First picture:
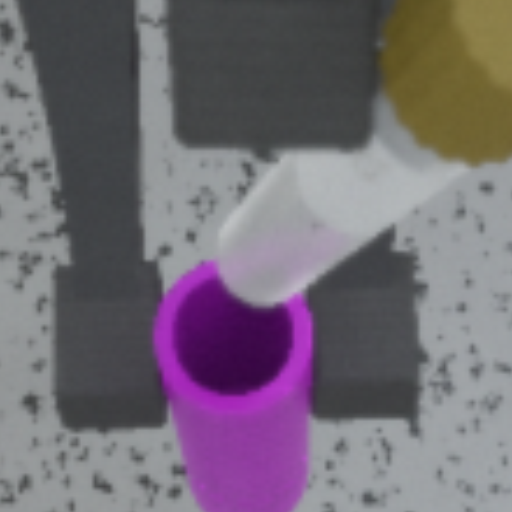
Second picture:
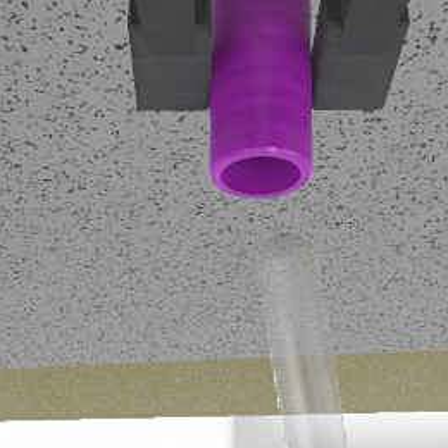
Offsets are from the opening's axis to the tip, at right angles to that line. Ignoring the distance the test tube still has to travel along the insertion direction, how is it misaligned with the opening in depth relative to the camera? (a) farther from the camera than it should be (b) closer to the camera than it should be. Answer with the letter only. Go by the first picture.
a
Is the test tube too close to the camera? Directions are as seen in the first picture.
No.
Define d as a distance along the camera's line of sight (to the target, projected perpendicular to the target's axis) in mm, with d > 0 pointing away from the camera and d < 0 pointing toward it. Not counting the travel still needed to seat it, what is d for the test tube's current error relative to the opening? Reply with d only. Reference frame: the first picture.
3
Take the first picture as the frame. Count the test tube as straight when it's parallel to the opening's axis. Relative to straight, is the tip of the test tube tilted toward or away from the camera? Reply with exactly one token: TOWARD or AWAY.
AWAY
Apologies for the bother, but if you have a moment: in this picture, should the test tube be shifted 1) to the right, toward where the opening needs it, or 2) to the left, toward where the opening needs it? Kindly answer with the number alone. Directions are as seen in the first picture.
2
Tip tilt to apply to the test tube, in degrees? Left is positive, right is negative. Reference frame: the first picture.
-10°
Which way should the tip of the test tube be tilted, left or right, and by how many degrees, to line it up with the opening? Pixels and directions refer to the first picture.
Right, 10 degrees
